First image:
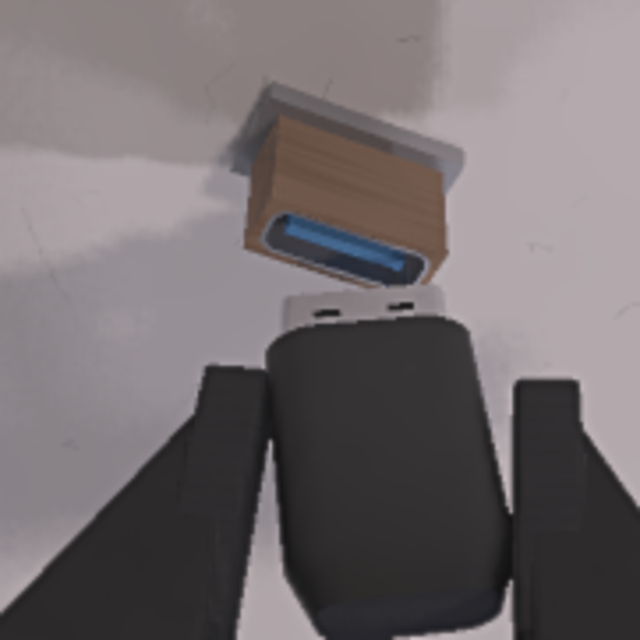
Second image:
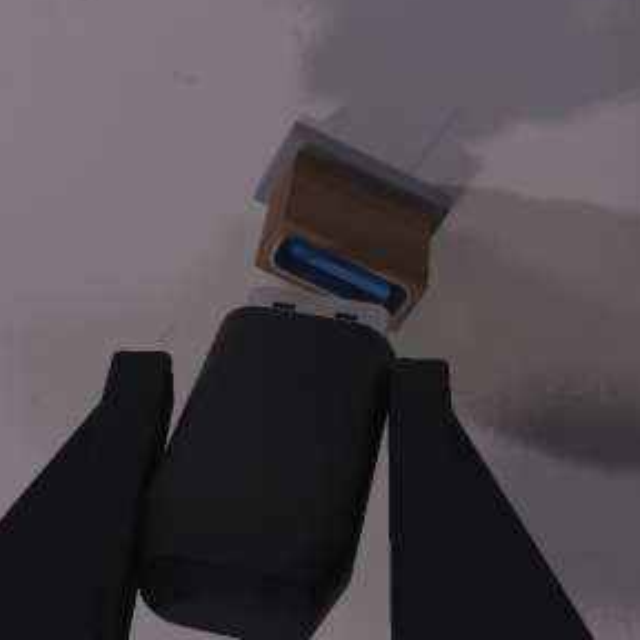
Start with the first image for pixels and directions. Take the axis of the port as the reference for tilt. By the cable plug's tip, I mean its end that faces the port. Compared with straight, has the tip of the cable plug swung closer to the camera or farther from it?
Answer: closer

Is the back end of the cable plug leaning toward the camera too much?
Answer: No

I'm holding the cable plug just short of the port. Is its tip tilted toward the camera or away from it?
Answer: Toward the camera.

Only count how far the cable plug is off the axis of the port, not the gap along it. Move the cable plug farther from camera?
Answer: No

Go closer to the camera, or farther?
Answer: Closer.

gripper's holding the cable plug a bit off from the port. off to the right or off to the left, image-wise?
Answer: to the right

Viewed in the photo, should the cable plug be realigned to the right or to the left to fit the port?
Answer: Left

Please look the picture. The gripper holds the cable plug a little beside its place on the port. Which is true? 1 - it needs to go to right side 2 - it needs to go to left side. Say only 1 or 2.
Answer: 2

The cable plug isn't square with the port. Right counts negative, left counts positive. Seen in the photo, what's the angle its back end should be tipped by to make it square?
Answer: 6°

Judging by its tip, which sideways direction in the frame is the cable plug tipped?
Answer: Left

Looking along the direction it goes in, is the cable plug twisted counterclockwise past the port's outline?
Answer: Yes.

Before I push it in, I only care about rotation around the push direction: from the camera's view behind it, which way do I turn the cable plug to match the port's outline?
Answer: Clockwise
